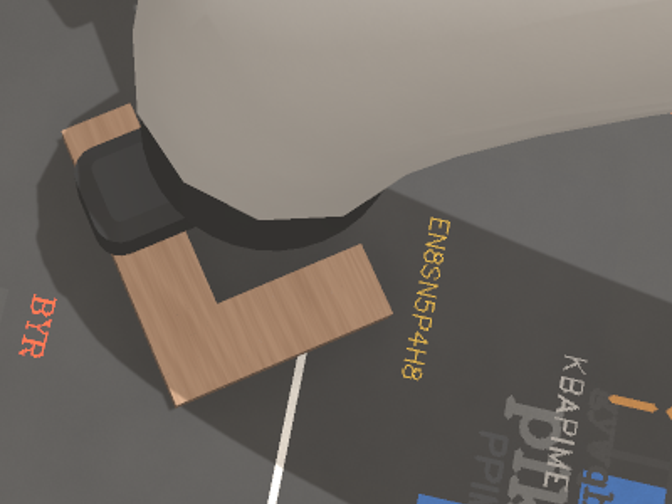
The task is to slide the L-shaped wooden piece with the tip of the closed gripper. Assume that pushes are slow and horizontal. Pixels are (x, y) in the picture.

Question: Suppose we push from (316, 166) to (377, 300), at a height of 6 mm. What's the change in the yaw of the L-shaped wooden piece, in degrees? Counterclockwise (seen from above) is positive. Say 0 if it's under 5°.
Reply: -23
